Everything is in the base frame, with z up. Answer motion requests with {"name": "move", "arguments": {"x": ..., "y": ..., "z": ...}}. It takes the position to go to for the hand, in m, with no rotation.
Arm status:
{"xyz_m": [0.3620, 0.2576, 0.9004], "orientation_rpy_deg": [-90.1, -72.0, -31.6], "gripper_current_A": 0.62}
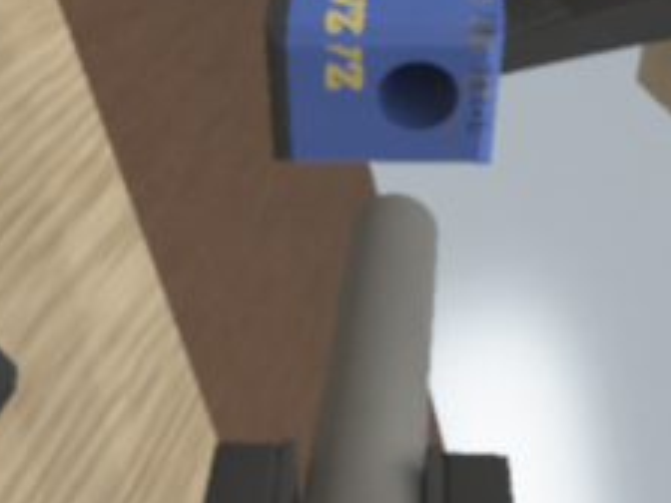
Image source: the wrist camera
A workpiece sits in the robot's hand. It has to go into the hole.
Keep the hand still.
{"name": "move", "arguments": {"x": 0.3620, "y": 0.2576, "z": 0.9004}}
